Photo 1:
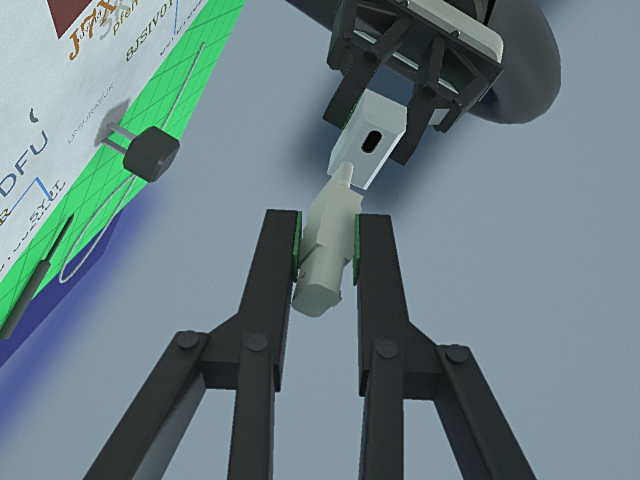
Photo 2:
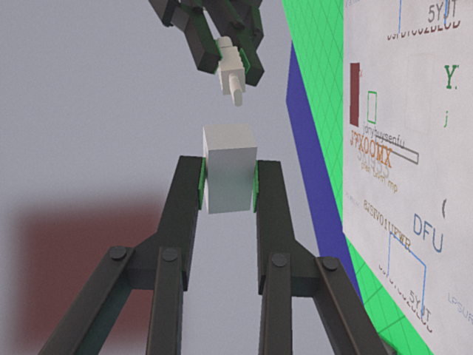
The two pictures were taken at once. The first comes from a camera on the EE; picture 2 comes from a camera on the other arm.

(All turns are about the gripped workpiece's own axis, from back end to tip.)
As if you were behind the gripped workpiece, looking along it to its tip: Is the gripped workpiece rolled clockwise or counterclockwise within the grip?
Clockwise
